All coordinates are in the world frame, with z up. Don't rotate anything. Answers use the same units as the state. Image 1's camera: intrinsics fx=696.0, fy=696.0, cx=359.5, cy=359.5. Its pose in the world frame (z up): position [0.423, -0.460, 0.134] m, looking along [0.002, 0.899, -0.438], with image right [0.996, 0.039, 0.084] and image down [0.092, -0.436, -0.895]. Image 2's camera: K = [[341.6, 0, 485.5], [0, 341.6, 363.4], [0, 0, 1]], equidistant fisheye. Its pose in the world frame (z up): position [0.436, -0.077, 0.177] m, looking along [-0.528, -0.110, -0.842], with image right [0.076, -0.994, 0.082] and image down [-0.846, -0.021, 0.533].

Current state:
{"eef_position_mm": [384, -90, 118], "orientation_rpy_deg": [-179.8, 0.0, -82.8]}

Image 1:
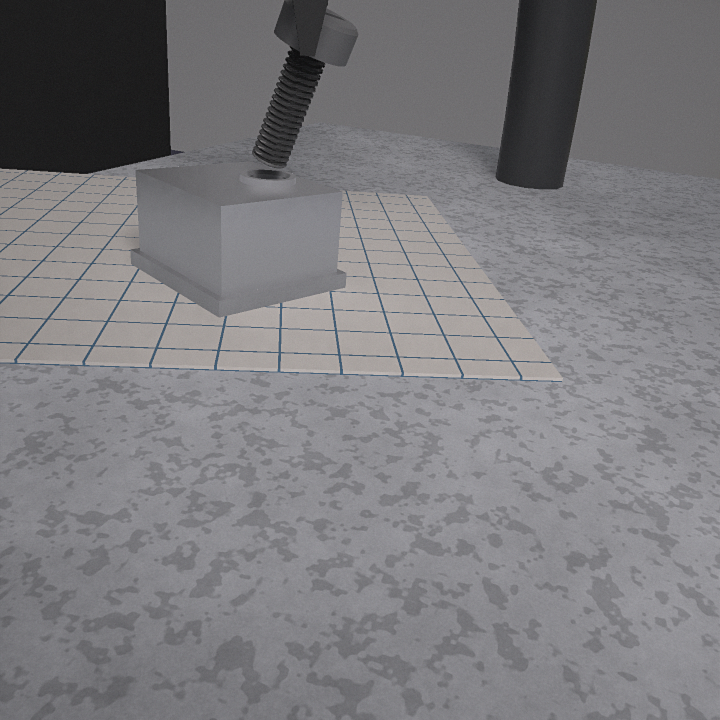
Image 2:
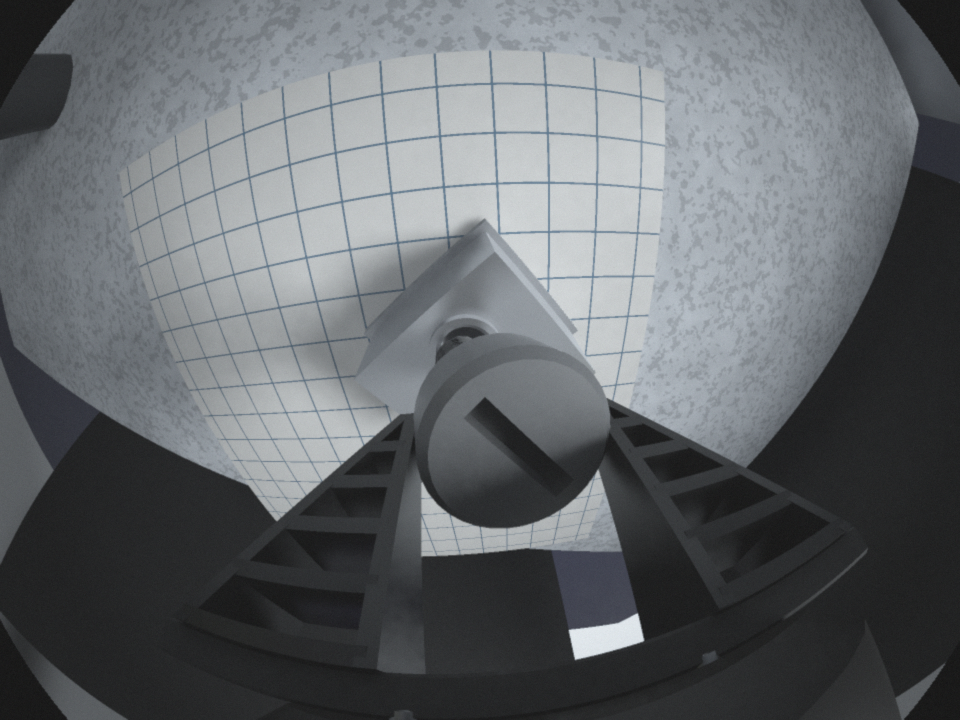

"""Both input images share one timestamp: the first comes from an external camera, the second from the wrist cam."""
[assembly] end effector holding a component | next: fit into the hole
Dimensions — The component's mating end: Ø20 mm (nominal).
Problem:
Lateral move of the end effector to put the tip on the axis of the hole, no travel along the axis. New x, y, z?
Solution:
[384, -92, 118]
